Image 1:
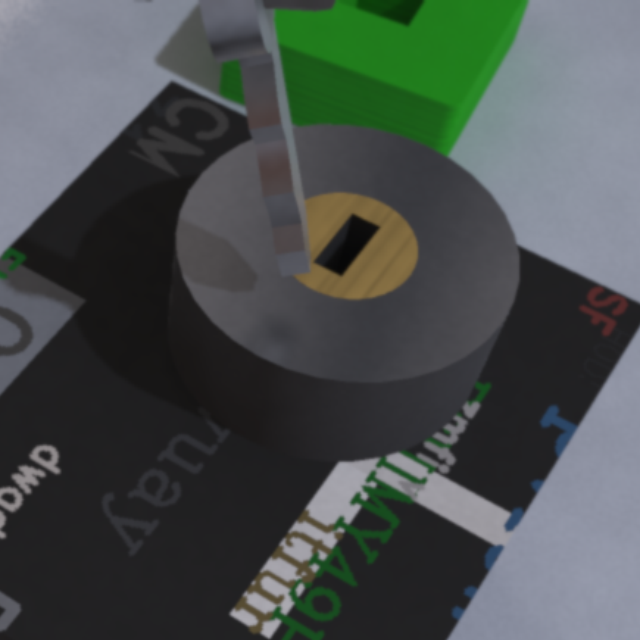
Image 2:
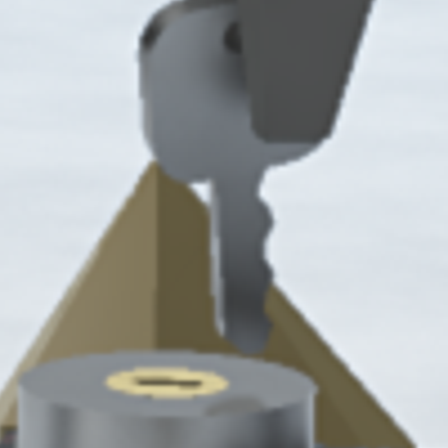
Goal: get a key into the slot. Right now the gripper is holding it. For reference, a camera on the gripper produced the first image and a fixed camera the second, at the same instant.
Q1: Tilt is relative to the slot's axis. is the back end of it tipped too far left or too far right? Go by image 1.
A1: left

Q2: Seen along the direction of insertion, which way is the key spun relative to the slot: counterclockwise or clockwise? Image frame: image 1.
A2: It's spun counterclockwise.

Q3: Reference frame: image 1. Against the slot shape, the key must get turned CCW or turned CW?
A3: CW

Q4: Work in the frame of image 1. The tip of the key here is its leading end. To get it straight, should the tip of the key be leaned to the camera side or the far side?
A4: Lean it 8° to the far side.

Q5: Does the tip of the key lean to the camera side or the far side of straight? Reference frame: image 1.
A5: It leans to the camera side, by 8°.

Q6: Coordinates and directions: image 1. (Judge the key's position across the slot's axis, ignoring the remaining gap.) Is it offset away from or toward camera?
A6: Toward

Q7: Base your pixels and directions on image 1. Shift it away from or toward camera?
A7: Away
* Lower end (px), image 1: (296, 267)
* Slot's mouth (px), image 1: (347, 244)
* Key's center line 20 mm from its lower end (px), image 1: (255, 42)
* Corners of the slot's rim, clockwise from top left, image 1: (352, 213), (380, 227), (341, 277), (312, 262)
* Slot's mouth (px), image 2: (166, 382)
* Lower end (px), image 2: (251, 347)
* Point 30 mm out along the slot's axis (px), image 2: (173, 99)
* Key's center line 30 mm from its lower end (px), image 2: (238, 95)
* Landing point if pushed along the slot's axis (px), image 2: (250, 389)
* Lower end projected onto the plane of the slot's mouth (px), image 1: (288, 302)
